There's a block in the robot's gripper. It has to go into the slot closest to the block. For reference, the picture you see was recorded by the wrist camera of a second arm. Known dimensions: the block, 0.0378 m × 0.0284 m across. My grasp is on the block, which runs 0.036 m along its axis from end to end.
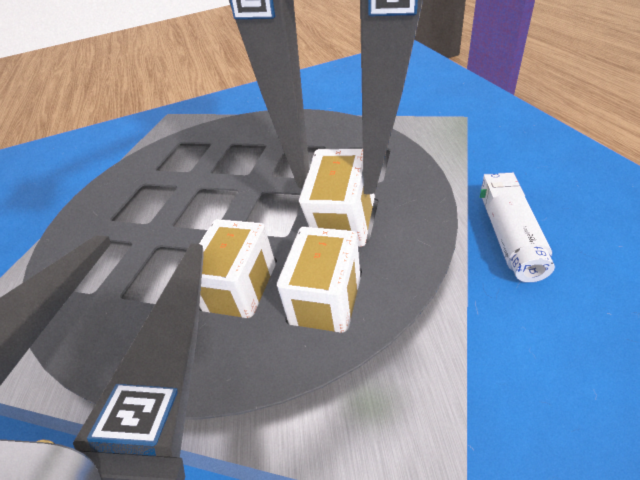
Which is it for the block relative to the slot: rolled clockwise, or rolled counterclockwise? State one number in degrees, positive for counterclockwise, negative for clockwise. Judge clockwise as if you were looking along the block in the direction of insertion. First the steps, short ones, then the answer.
Across its leading end, its midline runs from (323, 218) to (368, 220)
Matched to the slot, that would run from (323, 218) to (368, 220)
So it's rolled about 0°
Answer: 0

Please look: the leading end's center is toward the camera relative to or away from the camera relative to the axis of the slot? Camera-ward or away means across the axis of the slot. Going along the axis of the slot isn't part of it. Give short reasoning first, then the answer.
Leading end at (345, 219), slot at (347, 218)
Gap along the axis ≈ 3.9 mm
Pushed straight in, it lands at (346, 224)
Its miss has a component of 5.7 px toward the camera
Scale that way ≈ 1.15 px/mm
Offset = 5.7 / 1.15 = 5.0 mm
Answer: Toward

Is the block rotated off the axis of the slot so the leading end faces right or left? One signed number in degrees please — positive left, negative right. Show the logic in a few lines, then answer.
Leading end at (345, 219)
30 mm back along its center line: (335, 182)
If it were straight, that would be at (341, 176)
The difference has a component of 6.2 px left
At about 1.94 px/mm, that's 6.2 / 1.94 = 3.2 mm
Its top leans asin(3.2 / 30) = 6° that way, so its leading end points right
Answer: -6

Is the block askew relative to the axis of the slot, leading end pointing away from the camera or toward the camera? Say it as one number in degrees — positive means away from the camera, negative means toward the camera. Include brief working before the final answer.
Leading end at (345, 219)
30 mm back along its center line: (335, 182)
If it were straight, that would be at (341, 176)
The difference has a component of 4.9 px toward the camera
At about 1.15 px/mm, that's 4.9 / 1.15 = 4.3 mm
Its top leans asin(4.3 / 30) = 8° that way, so its leading end points away from the camera
Answer: 8

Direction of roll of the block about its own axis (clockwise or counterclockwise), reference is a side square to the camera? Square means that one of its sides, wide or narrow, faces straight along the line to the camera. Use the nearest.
Clockwise
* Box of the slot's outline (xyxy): [314, 195, 379, 245]
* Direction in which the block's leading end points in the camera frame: [0.22, 0.59, 0.78]
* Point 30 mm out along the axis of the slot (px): (343, 176)
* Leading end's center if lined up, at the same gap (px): (347, 213)
